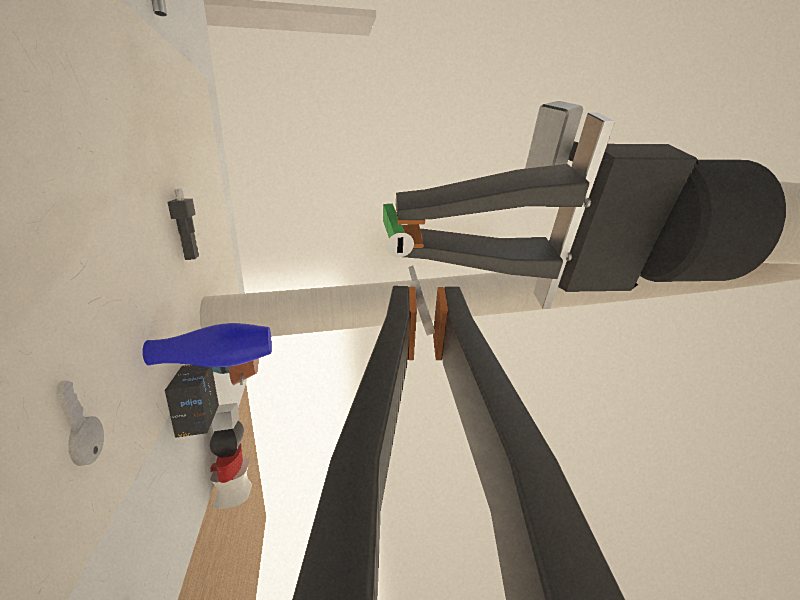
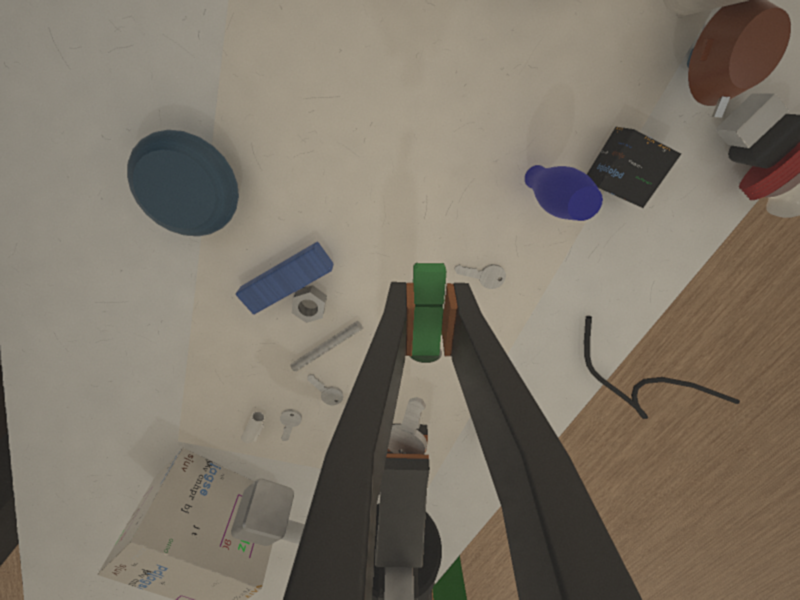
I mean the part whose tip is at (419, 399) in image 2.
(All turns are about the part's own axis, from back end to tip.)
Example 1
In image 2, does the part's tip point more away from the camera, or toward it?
Toward

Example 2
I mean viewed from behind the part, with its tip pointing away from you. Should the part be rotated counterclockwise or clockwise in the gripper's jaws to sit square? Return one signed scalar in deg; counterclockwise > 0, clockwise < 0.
-19

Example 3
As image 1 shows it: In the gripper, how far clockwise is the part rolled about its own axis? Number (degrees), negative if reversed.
-19
